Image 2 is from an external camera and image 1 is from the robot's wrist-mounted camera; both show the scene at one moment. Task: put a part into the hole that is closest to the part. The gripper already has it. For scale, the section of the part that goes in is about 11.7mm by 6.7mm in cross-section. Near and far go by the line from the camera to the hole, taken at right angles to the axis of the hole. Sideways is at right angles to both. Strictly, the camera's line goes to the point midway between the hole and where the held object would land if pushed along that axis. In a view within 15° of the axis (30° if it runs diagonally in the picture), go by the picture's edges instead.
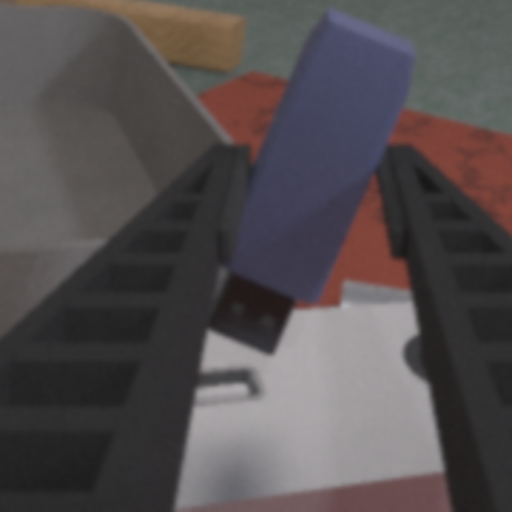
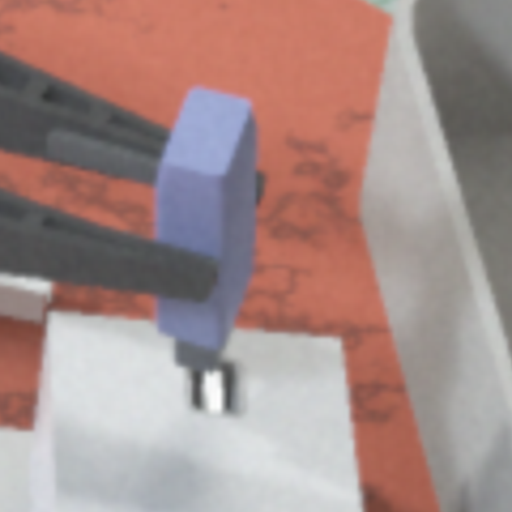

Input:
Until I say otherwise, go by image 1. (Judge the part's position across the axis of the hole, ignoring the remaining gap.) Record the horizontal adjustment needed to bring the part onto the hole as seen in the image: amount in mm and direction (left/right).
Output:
2.6 mm left
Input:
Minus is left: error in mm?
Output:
2.6 mm
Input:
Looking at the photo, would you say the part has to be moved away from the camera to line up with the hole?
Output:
Yes
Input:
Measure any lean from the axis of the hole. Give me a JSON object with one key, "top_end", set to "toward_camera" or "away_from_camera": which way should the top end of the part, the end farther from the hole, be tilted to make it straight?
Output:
{"top_end": "away_from_camera"}
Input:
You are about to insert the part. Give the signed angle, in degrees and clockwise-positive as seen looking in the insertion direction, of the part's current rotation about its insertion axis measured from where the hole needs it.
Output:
+18°
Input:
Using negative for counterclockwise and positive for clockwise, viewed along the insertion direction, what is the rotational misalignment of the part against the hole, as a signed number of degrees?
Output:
+18°
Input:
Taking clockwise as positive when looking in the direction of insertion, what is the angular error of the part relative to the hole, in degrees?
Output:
18°
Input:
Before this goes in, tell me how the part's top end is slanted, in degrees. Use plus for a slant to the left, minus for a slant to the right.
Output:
-17°
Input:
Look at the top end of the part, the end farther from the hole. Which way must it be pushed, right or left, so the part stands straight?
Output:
Left
